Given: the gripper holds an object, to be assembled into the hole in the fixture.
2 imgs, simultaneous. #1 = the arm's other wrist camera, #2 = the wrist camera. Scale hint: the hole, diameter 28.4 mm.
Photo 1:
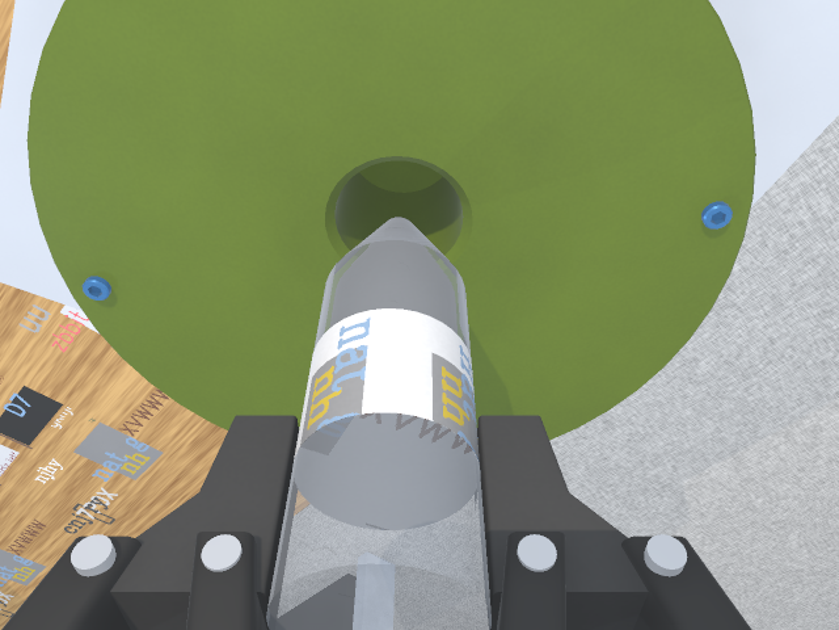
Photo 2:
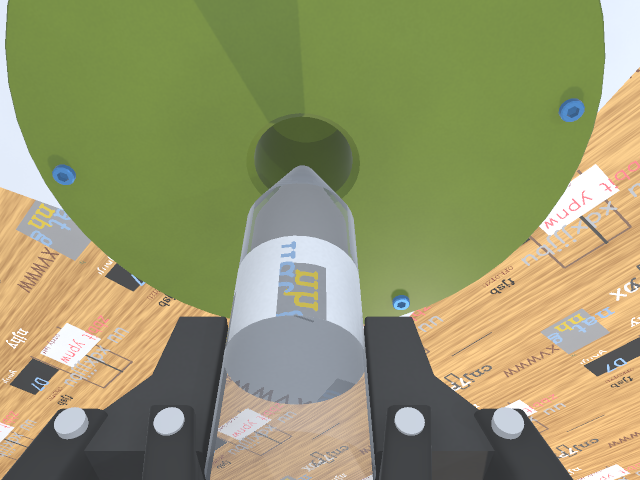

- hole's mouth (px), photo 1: [398, 223]
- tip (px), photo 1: [398, 230]
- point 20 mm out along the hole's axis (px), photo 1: [396, 278]
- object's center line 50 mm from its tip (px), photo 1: [390, 401]
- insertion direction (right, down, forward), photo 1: [0.00, -0.64, 0.77]
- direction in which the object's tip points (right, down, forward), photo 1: [0.00, -0.64, 0.77]
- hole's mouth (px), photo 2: [303, 165]
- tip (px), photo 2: [302, 175]
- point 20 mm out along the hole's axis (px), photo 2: [301, 206]
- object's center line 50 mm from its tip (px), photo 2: [297, 306]
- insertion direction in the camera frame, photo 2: [0.00, -0.64, 0.77]
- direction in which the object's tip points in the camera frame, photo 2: [0.00, -0.64, 0.77]
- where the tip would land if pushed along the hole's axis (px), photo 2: [303, 168]
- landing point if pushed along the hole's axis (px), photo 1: [399, 220]

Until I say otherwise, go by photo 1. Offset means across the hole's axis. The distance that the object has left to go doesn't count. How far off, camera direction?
0.8 mm too close to the camera.

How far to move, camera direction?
0.8 mm away from the camera.

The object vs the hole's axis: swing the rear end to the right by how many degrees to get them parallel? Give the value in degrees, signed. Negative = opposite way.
0
